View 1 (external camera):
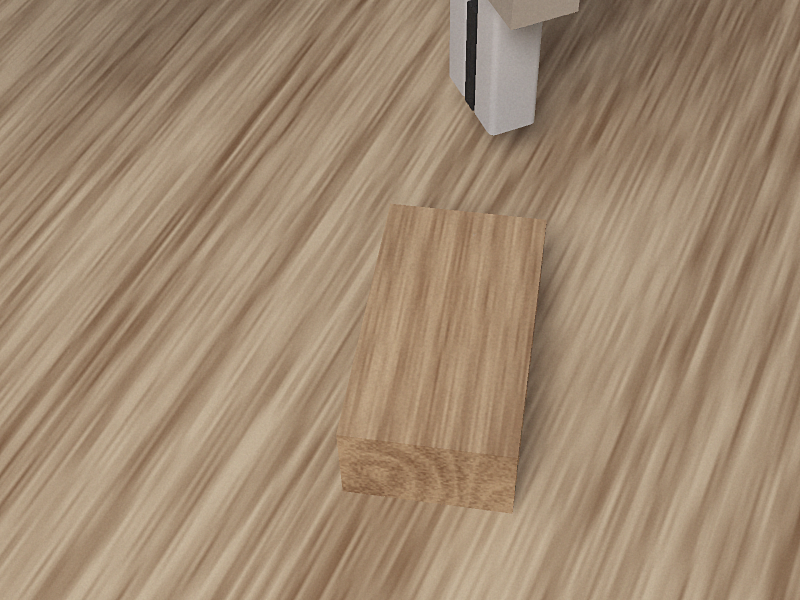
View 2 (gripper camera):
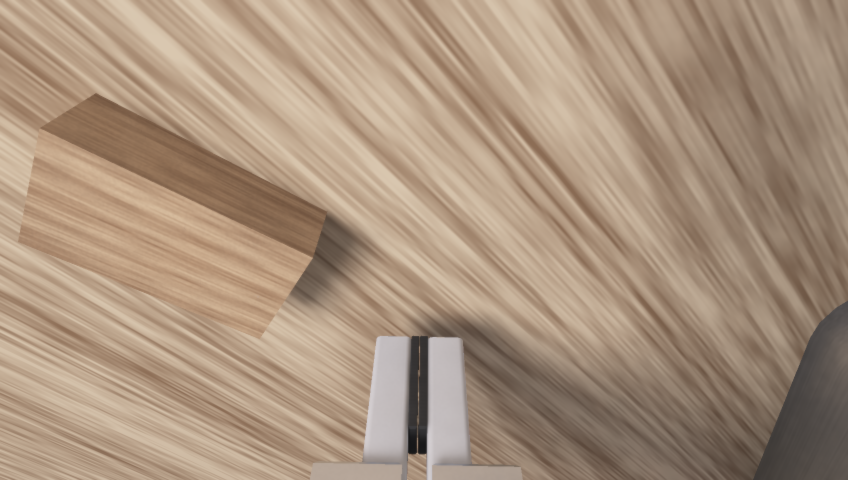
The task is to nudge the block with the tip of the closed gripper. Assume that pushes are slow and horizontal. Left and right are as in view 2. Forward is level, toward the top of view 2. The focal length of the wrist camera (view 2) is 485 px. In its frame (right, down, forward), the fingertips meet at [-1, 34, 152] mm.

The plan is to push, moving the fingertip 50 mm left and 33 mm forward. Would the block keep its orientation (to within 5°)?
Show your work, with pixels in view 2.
The push goes from [419, 348] to [236, 265].
In view 2, it goes mostly left.
The center of mass is at [184, 225]. Projected to the push's height, it's at [174, 239].
The push's line passes through the center of mass.
Pushing left, through the center of mass, slides it with almost no turn.
Answer: Yes
